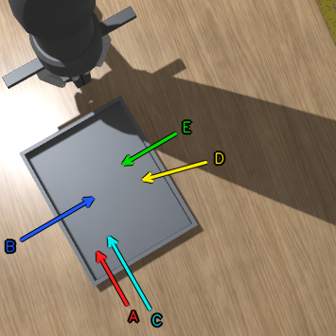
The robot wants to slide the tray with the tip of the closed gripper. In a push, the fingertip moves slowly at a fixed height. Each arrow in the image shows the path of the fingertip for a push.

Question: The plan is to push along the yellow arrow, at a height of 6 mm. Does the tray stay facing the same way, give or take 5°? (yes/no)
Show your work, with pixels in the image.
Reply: The push goes from (206, 162) to (143, 179).
In the image, it goes mostly left.
The center of mass is at (108, 189).
The push's line passes through the center of mass.
Pushing left, through the center of mass, slides it with almost no turn.
Answer: yes
